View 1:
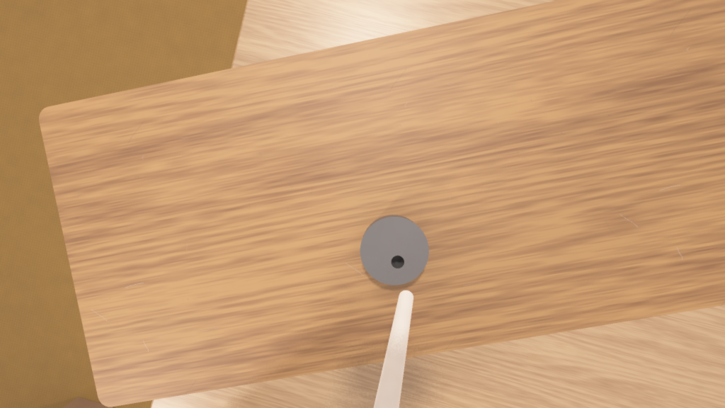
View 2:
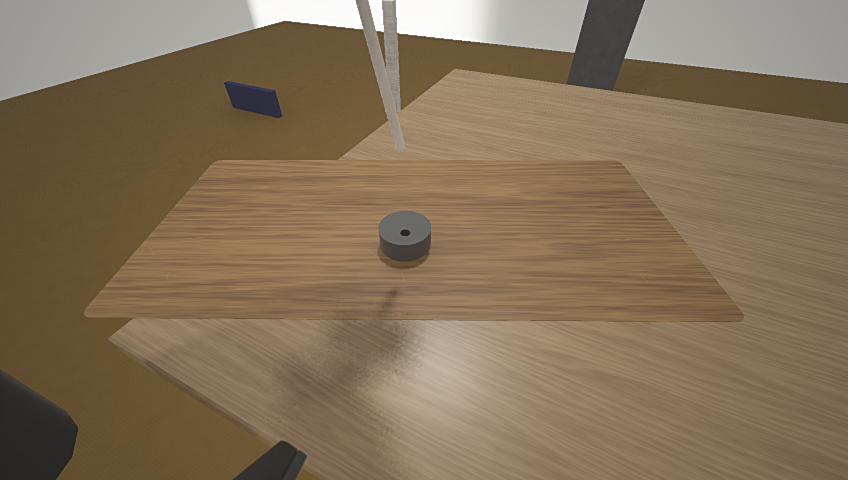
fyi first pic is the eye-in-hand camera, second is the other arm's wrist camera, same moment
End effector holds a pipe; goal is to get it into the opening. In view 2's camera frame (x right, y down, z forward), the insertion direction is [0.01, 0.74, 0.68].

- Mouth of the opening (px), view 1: x=397, y=262
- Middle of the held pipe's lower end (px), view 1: x=406, y=297
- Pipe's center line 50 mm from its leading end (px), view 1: x=396, y=351
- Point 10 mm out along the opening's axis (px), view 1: x=398, y=264
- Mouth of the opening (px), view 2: x=405, y=232
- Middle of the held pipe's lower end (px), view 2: x=400, y=148
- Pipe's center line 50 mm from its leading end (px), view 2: x=384, y=87
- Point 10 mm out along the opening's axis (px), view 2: x=405, y=224
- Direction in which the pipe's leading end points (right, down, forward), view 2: [0.18, 0.65, 0.74]
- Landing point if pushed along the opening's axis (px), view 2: x=404, y=233
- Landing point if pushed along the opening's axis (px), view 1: x=397, y=262

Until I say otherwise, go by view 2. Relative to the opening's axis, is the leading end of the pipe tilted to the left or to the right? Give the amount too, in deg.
Right, 10.4°

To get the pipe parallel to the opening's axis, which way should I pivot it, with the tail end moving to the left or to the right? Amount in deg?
Right, 10.4°

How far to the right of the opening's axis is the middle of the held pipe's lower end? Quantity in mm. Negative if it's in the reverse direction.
-0.7

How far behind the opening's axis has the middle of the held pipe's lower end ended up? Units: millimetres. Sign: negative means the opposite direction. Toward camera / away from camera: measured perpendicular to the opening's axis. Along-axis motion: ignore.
-0.5

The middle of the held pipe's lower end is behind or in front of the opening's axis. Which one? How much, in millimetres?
In front, 0.5 mm

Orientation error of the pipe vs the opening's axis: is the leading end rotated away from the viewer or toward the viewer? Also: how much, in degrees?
Away, 5.5°

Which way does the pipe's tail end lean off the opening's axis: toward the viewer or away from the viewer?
Toward

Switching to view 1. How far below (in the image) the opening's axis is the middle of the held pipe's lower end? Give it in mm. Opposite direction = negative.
0.7
